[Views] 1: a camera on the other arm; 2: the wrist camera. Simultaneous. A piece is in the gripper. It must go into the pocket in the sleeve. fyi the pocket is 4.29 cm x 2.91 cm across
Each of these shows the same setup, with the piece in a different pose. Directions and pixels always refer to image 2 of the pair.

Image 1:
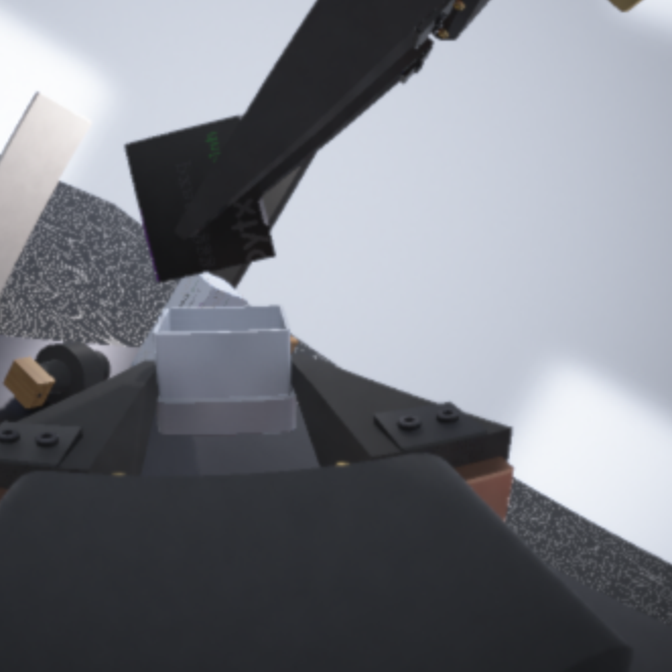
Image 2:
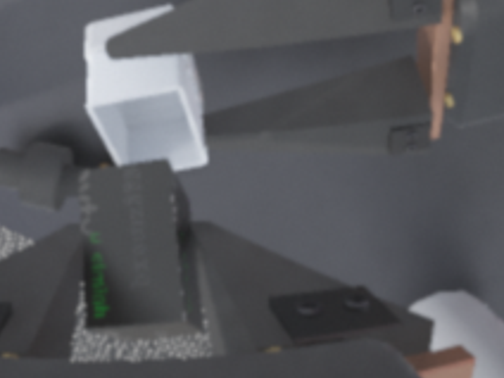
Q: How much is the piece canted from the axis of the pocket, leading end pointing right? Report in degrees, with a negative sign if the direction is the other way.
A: -2
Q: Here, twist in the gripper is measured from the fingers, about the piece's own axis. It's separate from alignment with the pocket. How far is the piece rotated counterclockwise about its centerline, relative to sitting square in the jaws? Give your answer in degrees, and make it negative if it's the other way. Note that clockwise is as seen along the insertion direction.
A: 13
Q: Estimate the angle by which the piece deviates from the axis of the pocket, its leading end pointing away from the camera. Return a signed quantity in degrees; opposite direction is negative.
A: -11
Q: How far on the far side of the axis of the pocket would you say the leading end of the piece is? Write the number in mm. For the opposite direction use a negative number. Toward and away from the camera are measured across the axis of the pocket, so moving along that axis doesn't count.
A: 2

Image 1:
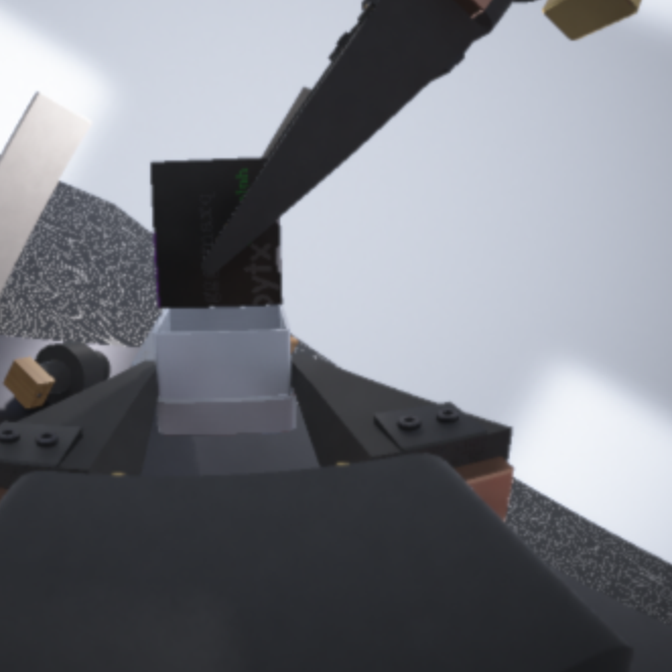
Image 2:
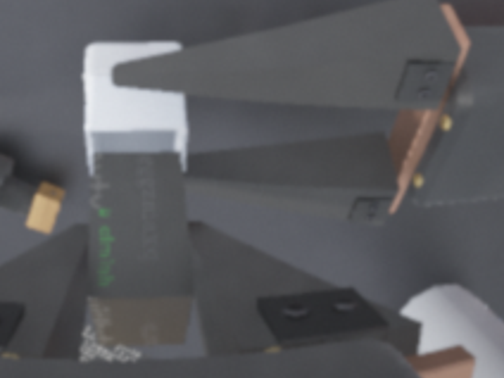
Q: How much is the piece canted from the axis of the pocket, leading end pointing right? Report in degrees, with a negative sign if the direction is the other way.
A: 0
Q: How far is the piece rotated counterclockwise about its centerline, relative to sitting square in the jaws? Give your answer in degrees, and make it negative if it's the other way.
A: 0
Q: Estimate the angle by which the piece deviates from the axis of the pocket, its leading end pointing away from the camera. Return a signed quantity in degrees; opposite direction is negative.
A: 0
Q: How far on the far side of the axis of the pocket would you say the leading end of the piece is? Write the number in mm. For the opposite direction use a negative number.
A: 0

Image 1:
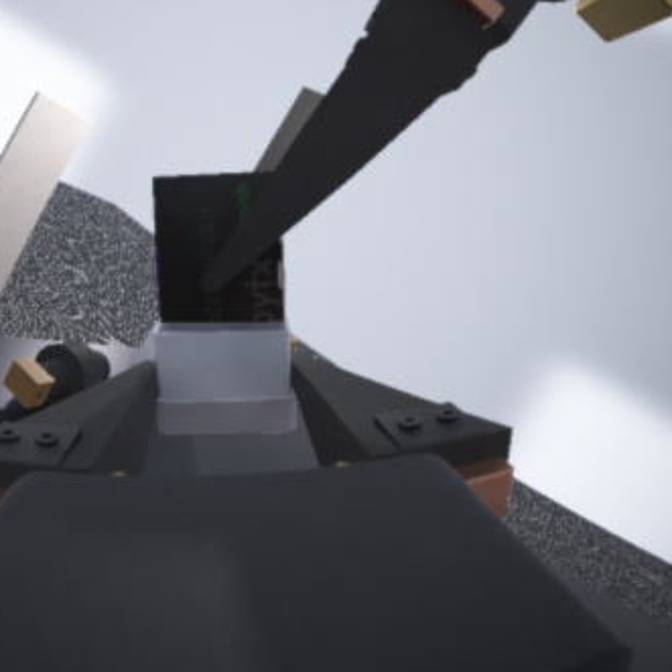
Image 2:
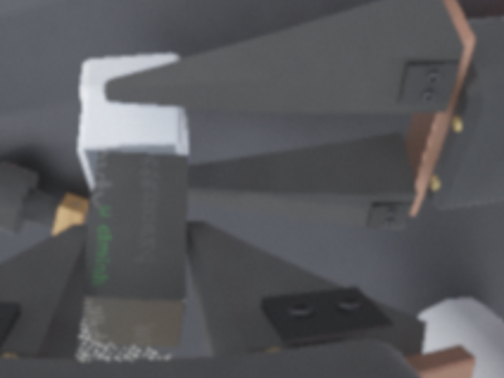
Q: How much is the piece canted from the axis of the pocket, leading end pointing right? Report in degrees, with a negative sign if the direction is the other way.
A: 3
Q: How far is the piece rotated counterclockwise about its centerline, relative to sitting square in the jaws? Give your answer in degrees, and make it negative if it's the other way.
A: 0
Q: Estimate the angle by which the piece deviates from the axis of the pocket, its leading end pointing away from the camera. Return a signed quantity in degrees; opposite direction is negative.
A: 0
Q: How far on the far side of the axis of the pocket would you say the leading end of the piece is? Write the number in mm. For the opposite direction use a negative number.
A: -2

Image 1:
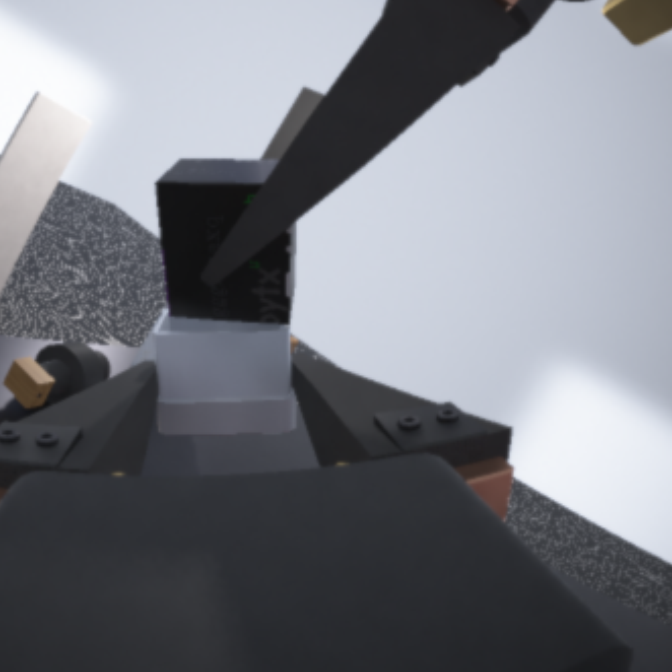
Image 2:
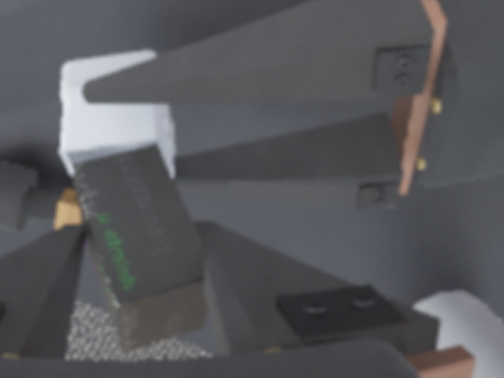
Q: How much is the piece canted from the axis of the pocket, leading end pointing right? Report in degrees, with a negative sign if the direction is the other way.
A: -16
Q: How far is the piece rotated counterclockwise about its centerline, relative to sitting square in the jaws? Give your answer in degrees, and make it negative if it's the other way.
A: 0
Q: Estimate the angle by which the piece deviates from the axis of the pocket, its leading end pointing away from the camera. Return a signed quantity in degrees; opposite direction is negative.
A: 4
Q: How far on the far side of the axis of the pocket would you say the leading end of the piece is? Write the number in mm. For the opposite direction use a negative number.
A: -4

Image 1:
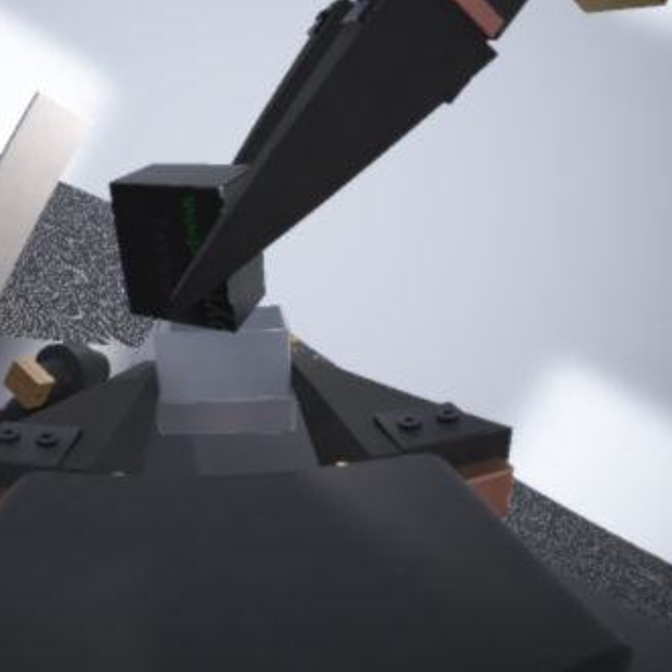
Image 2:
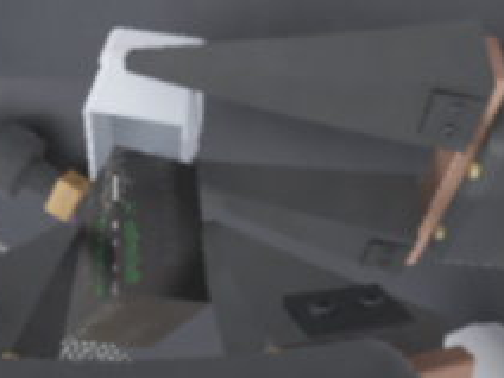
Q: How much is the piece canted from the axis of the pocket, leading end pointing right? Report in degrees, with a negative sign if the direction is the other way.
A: -14
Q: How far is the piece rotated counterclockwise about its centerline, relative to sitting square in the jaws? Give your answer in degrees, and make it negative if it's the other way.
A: -24
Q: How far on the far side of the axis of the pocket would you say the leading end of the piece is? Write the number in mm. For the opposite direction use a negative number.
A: 8
